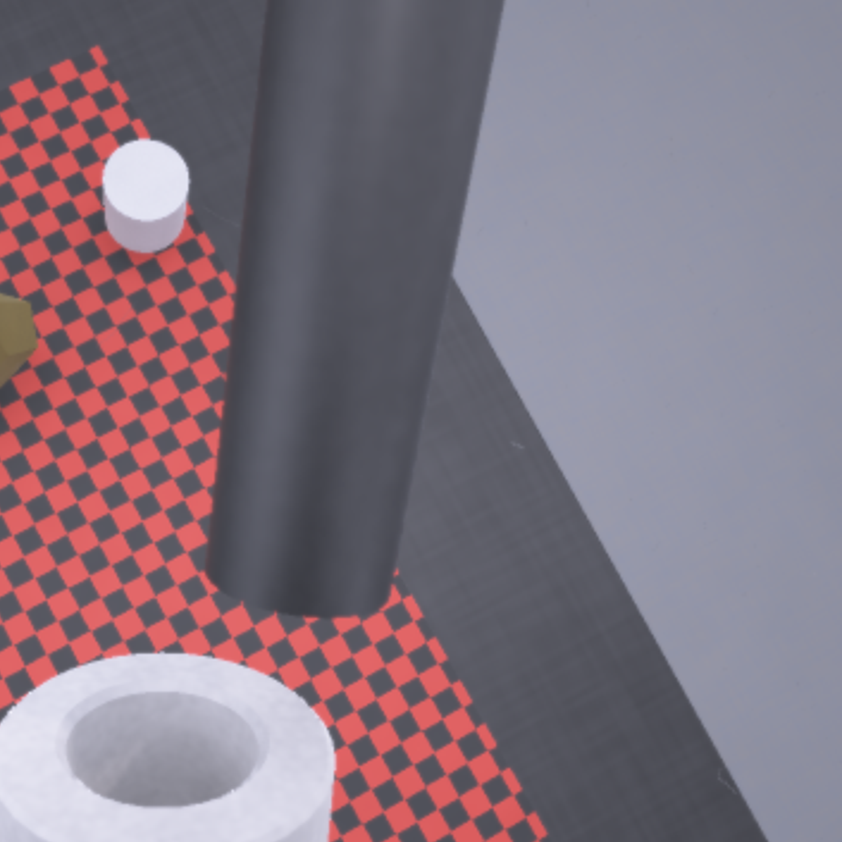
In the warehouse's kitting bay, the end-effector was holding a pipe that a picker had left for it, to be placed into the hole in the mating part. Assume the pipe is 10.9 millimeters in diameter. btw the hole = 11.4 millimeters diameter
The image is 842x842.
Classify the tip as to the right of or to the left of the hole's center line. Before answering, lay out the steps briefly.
Tip at (296, 578), hole at (162, 735)
Gap along the axis ≈ 8.5 mm
Pushed straight in, it lands at (288, 700)
Its miss has a component of 124.5 px right
Scale that way ≈ 16.5 px/mm
Offset = 124.5 / 16.5 = 7.5 mm
So: right
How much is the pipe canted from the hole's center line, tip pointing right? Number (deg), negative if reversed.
-5
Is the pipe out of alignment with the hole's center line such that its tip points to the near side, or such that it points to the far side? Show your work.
If it were straight, the pipe would be seen about 65° from end-on
It's seen about 69° from end-on
Its tail end leans 69 - 65 = 4° to the far side, so its tip points to the near side
So: near side
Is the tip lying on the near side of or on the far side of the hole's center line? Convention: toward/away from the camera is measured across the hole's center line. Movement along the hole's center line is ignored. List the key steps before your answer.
Tip at (296, 578), hole at (162, 735)
Gap along the axis ≈ 8.5 mm
Pushed straight in, it lands at (288, 700)
Its miss has a component of 41.5 px to the far side
Scale that way ≈ 9.46 px/mm
Offset = 41.5 / 9.46 = 4.4 mm
So: far side
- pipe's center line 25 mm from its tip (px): (366, 108)
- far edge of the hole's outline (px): (170, 683)
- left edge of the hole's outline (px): (67, 730)
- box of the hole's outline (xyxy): [65, 684, 259, 799]
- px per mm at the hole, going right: 17.0
